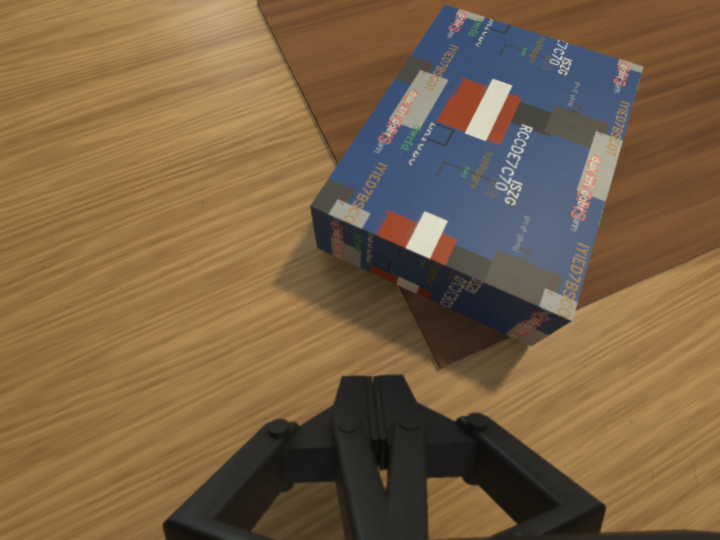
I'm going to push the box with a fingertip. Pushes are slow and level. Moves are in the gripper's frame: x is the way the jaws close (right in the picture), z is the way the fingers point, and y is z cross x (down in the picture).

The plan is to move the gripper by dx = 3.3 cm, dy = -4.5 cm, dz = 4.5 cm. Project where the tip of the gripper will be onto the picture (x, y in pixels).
(460, 198)

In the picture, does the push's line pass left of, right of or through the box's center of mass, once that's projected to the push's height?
Through it

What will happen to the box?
It slides along with almost no turn.

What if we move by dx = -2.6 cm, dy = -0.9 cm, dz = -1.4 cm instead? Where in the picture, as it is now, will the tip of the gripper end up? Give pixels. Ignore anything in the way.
(265, 396)

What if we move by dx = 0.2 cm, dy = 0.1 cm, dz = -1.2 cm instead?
(384, 421)

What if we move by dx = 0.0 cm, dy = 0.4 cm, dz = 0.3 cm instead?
(371, 393)
